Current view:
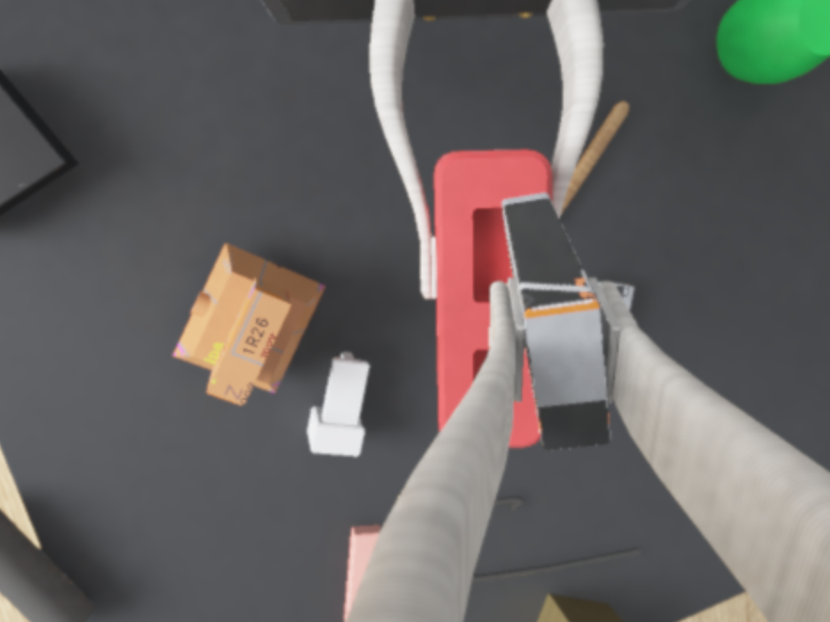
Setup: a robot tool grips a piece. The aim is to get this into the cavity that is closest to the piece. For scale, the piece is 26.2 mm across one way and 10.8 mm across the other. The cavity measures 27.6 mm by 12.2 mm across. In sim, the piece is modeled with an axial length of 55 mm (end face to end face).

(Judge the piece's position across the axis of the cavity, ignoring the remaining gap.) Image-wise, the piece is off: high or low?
High
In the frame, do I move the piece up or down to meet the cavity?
down
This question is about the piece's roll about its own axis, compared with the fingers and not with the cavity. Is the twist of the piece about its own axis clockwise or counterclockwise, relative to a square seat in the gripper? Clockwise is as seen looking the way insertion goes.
Counterclockwise
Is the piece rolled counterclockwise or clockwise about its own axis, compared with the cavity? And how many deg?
Counterclockwise, 9 degrees
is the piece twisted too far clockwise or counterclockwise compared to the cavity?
counterclockwise
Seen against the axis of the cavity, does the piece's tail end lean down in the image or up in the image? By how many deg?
Down, 12 degrees
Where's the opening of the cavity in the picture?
(494, 256)
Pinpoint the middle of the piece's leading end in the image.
(531, 247)
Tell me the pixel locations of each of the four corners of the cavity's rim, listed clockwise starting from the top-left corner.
(472, 207), (516, 206), (515, 302), (472, 303)
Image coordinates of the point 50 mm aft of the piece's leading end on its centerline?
(563, 361)
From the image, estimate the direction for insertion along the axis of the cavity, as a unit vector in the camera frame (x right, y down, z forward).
[0.03, -0.21, 0.98]
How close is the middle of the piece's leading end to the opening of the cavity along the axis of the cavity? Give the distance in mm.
Can't tell exactly when looking along the axis: probably 21 to 39 mm. A side view would help.
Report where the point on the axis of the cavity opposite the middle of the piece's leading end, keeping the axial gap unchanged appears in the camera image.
(504, 274)
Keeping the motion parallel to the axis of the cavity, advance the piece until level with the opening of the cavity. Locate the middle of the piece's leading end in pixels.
(516, 232)
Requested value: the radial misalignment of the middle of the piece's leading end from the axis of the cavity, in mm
9 mm
